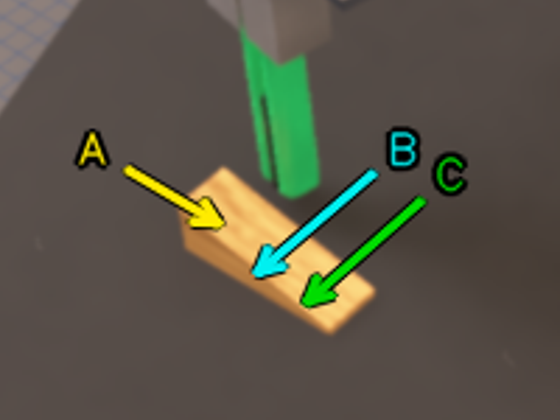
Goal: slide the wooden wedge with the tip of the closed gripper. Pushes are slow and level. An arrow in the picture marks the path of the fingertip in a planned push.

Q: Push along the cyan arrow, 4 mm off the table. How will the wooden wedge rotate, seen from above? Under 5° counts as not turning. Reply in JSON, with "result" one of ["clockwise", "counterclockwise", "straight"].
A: {"result": "clockwise"}
